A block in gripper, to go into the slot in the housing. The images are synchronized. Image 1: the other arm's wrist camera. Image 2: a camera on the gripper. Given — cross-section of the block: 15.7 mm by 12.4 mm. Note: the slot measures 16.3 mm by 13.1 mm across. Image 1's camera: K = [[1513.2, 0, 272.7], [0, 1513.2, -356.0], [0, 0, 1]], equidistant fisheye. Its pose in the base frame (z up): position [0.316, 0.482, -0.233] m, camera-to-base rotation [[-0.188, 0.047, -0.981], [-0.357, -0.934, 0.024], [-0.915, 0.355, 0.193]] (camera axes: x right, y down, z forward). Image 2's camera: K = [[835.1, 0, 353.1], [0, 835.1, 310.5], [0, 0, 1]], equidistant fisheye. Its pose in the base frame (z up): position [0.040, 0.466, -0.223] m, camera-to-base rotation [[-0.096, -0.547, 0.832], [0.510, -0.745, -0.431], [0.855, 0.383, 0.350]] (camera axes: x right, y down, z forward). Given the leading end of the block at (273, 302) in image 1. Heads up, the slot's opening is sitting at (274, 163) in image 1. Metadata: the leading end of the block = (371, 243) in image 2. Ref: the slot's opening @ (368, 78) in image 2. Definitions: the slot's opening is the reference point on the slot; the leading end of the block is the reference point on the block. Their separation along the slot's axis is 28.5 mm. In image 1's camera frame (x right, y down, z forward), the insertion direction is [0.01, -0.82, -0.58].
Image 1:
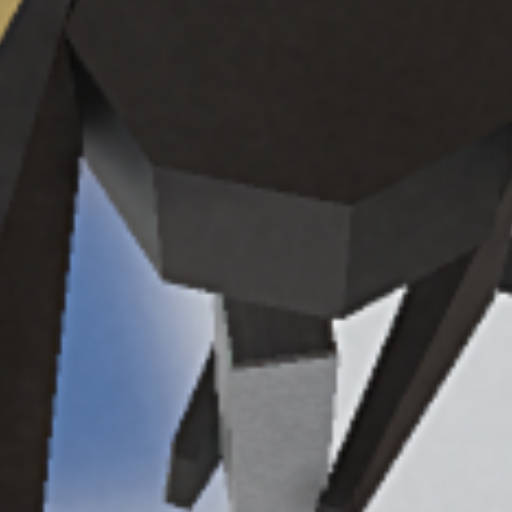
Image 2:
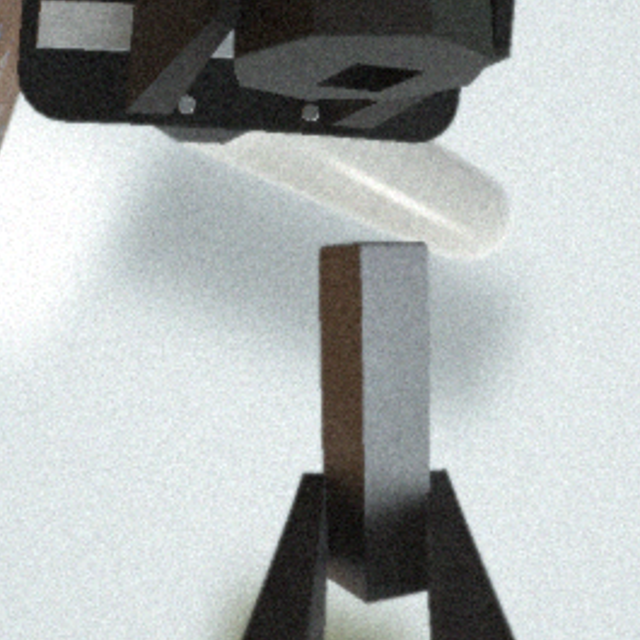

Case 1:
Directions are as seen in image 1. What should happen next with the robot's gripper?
It's lined up and straight, so push it straight in.

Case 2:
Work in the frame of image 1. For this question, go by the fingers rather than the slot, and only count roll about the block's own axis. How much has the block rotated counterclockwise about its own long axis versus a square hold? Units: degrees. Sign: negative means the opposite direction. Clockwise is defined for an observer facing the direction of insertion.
-29
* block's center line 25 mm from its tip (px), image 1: (272, 397)
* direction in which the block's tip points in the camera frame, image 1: [0.00, -0.82, -0.58]
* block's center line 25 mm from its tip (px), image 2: (373, 392)
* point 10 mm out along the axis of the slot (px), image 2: (369, 135)
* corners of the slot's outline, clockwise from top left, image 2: (313, 85), (357, 62), (426, 71), (378, 92)
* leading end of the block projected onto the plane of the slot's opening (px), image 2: (368, 78)
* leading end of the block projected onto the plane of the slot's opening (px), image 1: (275, 162)
